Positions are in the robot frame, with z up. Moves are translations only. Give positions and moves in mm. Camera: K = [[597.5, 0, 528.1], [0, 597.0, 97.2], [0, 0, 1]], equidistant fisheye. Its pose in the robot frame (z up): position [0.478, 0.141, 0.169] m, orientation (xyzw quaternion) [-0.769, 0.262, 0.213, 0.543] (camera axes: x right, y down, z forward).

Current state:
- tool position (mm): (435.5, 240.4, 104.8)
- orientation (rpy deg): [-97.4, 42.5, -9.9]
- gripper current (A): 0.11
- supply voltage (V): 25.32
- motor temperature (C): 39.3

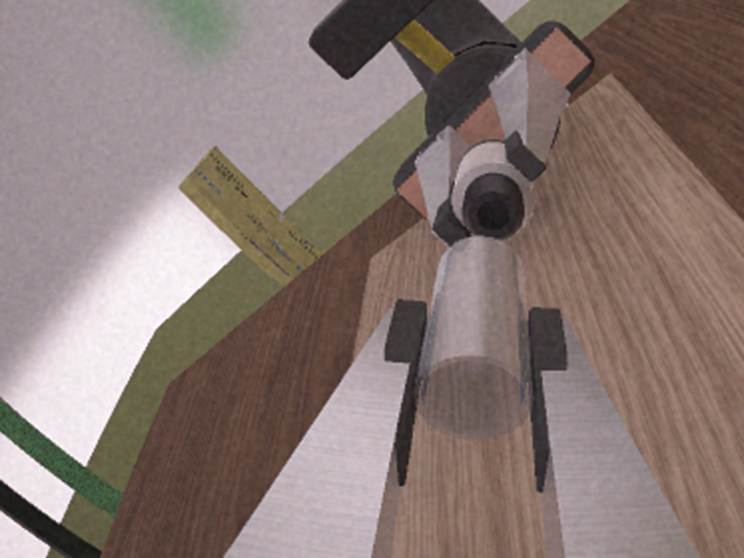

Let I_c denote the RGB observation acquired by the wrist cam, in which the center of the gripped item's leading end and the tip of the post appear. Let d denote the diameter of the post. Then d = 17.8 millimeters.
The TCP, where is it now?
(435.5, 240.4, 104.8)
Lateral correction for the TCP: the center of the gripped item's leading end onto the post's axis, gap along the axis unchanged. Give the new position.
(441.3, 240.9, 107.5)
